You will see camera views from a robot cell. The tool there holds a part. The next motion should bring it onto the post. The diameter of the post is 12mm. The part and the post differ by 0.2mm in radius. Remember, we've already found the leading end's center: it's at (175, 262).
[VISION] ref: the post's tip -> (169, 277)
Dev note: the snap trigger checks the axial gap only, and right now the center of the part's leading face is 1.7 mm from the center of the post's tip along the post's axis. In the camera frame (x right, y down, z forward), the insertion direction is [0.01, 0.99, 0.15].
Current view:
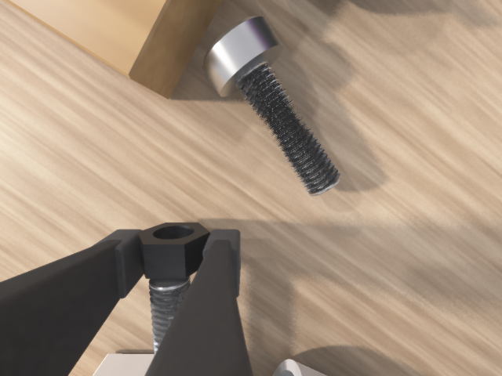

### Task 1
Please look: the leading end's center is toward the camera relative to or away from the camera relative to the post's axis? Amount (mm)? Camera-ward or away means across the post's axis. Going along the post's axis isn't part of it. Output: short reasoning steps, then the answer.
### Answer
Leading end at (175, 262), post at (169, 277)
Gap along the axis ≈ 1.7 mm
Pushed straight on, it lands at (175, 267)
Its miss has a component of 8.3 px away from the camera
Scale that way ≈ 1.56 px/mm
Offset = 8.3 / 1.56 = 5.3 mm
Answer: Away, 5.3 mm

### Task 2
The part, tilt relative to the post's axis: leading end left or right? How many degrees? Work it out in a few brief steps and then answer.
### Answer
Leading end at (175, 262)
10 mm back along its center line: (174, 232)
If it were straight, that would be at (173, 232)
The difference has a component of 0.3 px right
At about 3.4 px/mm, that's 0.3 / 3.4 = 0.1 mm
Its tail end leans asin(0.1 / 10) = 1° that way, so its leading end points left
Answer: Left, 1 deg

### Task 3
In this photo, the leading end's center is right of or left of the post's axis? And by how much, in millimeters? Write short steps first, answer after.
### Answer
Leading end at (175, 262), post at (169, 277)
Gap along the axis ≈ 1.7 mm
Pushed straight on, it lands at (175, 267)
Its miss has a component of 6.7 px right
Scale that way ≈ 3.47 px/mm
Offset = 6.7 / 3.47 = 1.9 mm
Answer: Right, 1.9 mm
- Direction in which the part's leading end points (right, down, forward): [0.00, 0.99, 0.16]
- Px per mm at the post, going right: 3.6
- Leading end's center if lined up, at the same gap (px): (169, 271)
